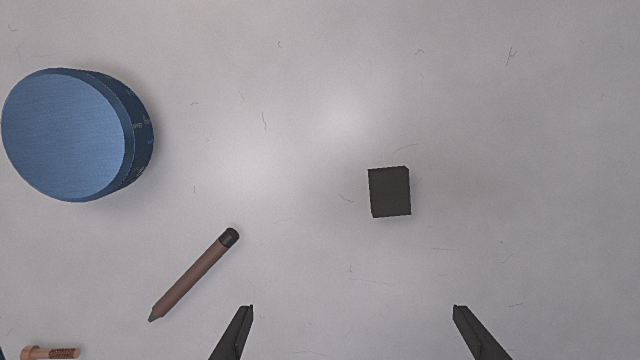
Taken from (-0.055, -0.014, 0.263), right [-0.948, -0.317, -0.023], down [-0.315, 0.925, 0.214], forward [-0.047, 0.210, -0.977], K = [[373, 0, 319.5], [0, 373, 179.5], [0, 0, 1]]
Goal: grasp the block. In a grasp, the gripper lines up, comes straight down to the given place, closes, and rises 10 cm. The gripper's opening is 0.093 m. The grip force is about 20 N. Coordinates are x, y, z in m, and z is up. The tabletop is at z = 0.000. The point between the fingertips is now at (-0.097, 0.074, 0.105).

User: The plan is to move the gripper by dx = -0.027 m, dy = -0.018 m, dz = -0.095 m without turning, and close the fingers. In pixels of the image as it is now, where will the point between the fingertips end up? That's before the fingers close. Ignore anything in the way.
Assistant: (387, 226)

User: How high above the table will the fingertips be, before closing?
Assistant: 0.010 m

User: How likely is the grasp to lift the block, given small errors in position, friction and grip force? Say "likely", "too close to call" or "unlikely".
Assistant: unlikely

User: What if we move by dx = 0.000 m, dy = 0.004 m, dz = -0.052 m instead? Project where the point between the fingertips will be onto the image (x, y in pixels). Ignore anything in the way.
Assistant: (345, 269)

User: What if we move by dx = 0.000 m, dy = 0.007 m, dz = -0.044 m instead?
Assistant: (343, 279)
